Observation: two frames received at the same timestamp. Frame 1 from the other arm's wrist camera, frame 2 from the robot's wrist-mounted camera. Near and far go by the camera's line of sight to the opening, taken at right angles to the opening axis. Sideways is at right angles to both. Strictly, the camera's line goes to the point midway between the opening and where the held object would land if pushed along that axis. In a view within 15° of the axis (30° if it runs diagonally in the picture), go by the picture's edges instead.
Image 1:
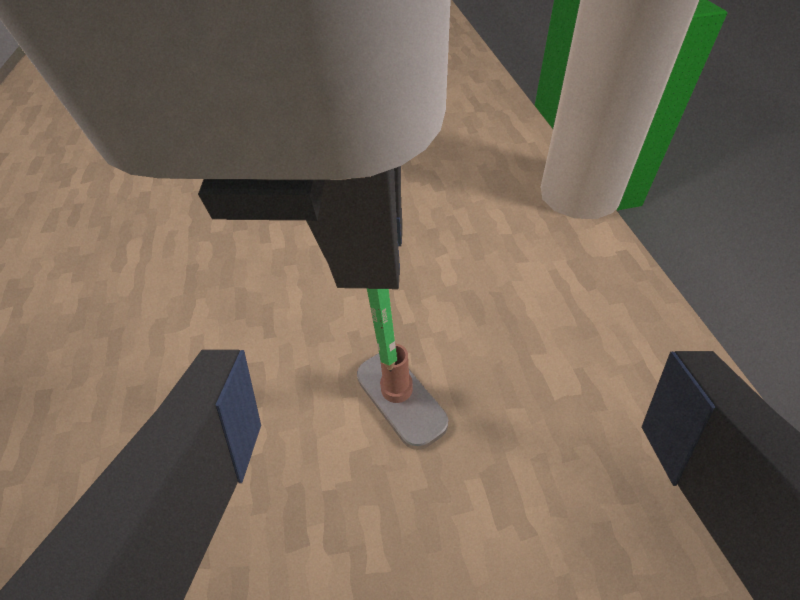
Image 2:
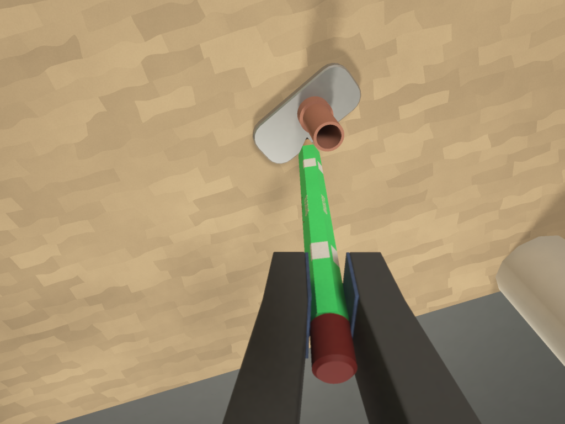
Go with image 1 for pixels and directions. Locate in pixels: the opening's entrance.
[393, 355]
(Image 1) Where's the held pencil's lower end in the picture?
[390, 370]
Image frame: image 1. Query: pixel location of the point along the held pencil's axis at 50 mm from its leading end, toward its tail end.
[384, 330]
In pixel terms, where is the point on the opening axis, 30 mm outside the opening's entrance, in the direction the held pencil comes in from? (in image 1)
[391, 325]
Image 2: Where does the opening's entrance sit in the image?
[329, 136]
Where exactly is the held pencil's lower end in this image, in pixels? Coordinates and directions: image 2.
[307, 138]
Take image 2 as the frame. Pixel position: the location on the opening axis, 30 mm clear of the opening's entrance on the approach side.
[344, 160]
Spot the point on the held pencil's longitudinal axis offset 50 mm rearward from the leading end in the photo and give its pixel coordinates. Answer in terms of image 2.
[312, 184]
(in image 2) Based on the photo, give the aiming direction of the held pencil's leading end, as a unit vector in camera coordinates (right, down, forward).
[0.01, -0.54, 0.84]
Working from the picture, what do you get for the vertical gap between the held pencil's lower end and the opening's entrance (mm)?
2.6 mm
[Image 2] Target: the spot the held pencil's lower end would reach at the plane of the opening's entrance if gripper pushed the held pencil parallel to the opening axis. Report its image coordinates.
[306, 136]
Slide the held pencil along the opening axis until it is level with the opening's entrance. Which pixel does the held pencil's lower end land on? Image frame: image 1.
[390, 373]
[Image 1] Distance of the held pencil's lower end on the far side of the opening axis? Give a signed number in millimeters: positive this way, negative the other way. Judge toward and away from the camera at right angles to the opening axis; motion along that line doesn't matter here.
-12.2
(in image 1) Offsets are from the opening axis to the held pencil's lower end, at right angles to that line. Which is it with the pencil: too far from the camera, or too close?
Too close to the camera, 12.2 mm.
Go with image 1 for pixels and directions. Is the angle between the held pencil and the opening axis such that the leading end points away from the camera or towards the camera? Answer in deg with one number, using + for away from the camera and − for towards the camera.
8
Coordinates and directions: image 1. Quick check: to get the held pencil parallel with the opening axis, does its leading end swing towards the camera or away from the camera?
Towards
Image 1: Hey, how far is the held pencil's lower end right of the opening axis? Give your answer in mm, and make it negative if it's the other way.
-2.8
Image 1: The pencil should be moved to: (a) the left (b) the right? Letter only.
b
